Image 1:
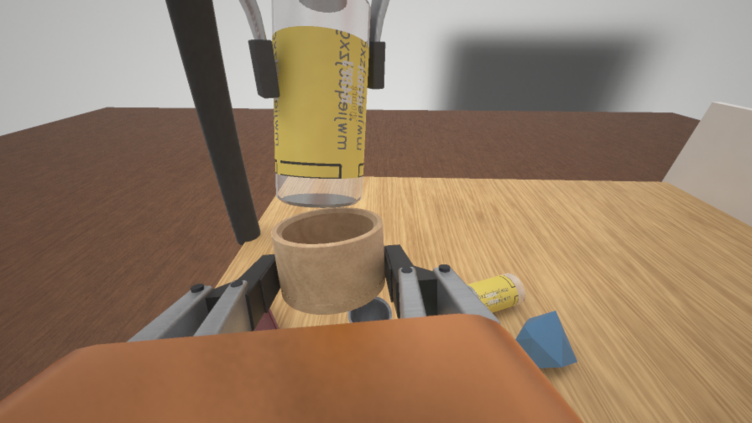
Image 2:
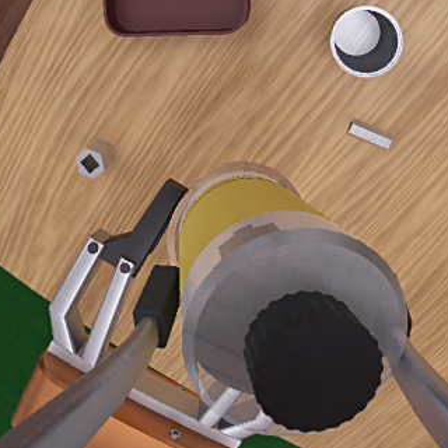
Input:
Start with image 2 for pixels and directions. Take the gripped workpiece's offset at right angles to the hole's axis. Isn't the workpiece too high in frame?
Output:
Yes
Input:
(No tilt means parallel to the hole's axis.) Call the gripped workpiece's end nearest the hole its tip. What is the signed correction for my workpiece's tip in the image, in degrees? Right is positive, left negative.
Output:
8°
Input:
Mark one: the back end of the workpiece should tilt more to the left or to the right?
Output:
left
